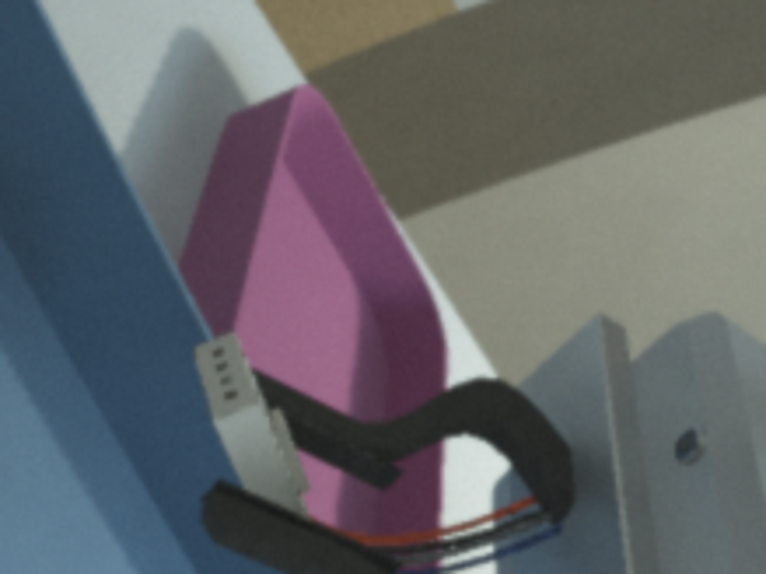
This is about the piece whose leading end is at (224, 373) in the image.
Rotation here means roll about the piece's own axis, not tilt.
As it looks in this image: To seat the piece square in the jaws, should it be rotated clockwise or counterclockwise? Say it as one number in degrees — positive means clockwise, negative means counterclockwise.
17.3
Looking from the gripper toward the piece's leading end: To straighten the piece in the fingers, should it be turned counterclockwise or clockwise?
Counterclockwise
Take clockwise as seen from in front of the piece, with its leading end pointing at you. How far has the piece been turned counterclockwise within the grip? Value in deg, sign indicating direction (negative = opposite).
17.3
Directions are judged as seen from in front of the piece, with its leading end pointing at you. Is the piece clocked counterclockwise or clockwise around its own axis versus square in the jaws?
Counterclockwise
